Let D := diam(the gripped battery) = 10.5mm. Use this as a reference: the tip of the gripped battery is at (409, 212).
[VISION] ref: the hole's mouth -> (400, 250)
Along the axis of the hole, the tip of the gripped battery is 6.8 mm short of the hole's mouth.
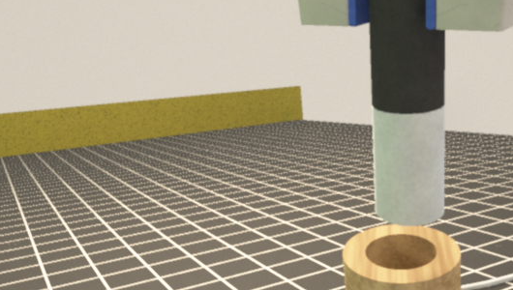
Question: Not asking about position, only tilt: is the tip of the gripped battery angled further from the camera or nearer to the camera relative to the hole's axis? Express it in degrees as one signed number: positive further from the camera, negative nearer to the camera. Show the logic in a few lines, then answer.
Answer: If it were straight, the gripped battery would be seen about 64° from end-on
It's seen about 64° from end-on
Its back end leans 64 - 64 = 0°
So: 0

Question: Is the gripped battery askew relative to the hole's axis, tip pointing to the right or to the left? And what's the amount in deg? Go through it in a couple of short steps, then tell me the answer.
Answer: Tip at (409, 212)
30 mm back along its center line: (406, 16)
If it were straight, that would be at (402, 16)
The difference has a component of 4.7 px to the right
At about 7.26 px/mm, that's 4.7 / 7.26 = 0.6 mm
Its back end leans asin(0.6 / 30) = 1° that way, so its tip points to the left
So: 1° left

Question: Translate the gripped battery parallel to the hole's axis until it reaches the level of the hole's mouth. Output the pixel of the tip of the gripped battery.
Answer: (410, 251)

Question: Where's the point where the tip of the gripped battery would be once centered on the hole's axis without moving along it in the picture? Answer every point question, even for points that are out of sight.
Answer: (399, 211)

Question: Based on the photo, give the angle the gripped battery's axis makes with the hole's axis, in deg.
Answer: 1
